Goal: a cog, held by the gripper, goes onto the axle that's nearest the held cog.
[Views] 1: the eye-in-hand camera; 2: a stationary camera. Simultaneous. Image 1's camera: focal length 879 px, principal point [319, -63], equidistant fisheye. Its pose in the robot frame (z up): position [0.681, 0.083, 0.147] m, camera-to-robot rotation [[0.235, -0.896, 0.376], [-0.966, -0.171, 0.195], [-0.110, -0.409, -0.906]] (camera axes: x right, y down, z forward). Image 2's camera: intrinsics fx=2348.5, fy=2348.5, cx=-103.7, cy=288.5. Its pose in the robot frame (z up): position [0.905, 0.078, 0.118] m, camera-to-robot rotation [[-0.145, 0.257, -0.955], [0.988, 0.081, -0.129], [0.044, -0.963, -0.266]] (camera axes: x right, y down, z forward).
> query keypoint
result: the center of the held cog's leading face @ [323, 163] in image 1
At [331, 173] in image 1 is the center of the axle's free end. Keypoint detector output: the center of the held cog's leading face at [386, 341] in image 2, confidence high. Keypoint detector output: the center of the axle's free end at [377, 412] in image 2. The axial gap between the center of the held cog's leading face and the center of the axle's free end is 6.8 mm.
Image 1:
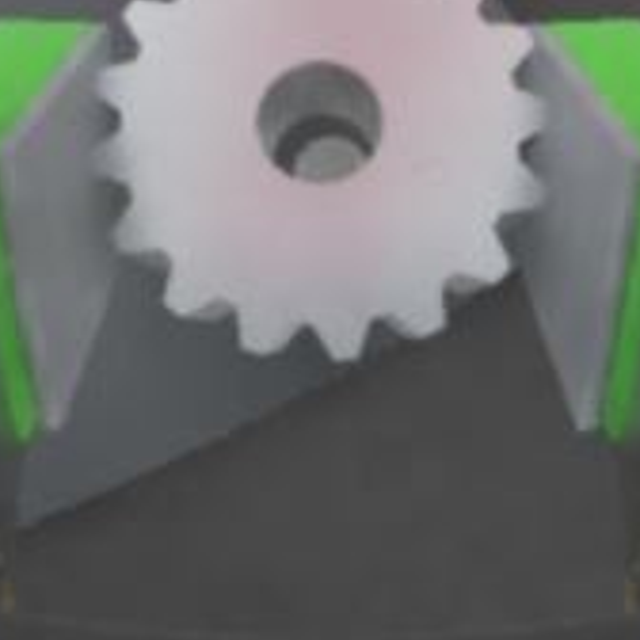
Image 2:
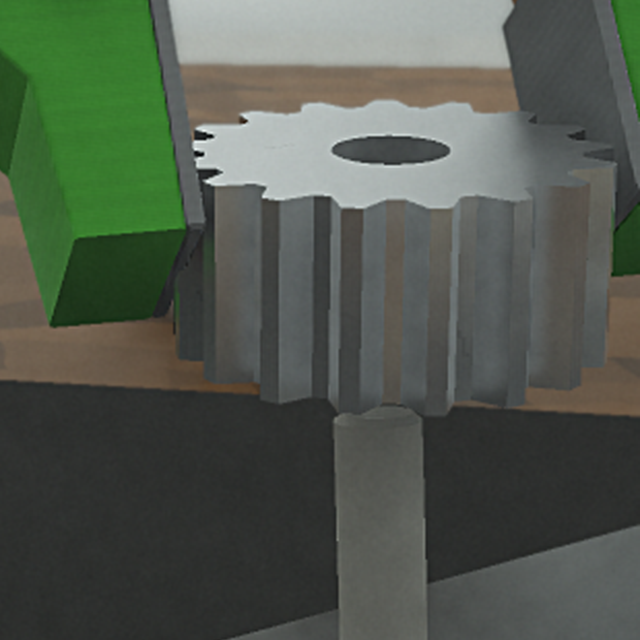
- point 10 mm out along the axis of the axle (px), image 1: [330, 172]
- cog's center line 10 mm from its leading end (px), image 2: [388, 236]
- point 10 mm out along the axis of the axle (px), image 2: [374, 305]
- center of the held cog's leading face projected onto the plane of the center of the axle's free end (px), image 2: [388, 413]
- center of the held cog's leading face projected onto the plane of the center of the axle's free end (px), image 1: [324, 164]

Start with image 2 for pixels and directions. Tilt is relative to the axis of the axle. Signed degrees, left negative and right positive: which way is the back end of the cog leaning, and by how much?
+3°

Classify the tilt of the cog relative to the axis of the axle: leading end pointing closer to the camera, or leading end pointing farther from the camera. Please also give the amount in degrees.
10° farther

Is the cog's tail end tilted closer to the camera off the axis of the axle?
yes

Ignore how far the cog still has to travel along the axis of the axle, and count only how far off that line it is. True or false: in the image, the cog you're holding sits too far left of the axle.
False

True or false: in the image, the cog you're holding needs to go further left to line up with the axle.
True

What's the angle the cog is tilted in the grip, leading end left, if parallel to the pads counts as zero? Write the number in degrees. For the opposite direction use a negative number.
1
